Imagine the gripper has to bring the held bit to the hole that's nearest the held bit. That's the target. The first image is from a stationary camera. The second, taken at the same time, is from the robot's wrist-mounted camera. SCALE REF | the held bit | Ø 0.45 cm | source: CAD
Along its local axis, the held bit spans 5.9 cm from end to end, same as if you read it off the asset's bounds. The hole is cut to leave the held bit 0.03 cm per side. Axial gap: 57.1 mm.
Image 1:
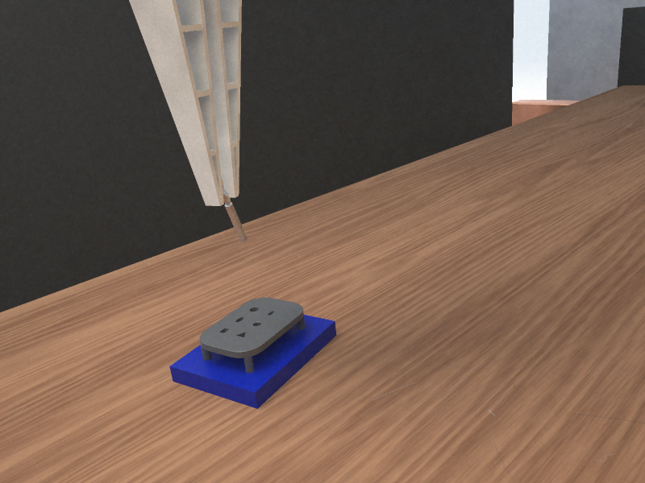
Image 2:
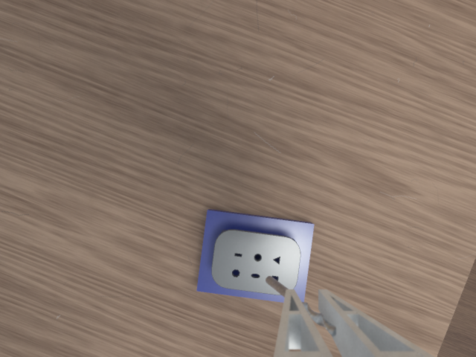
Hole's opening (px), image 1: x=257, y=323
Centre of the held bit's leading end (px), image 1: x=243, y=240
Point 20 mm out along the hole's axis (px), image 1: x=252, y=294
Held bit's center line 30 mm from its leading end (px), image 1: x=226, y=198
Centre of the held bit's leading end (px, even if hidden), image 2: x=268, y=279
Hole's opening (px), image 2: x=257, y=257
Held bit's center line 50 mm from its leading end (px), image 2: x=321, y=320
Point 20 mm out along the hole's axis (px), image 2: x=259, y=265
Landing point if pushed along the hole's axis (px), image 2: x=262, y=254
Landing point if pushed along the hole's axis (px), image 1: x=257, y=326
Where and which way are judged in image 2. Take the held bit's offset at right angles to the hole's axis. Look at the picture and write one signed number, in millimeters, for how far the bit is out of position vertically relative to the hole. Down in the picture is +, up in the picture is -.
-2.3 mm
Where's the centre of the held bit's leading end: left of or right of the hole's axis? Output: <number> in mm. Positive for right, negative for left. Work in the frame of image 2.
+3.6
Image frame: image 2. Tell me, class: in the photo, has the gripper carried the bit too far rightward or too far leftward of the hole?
It has carried it too far rightward.
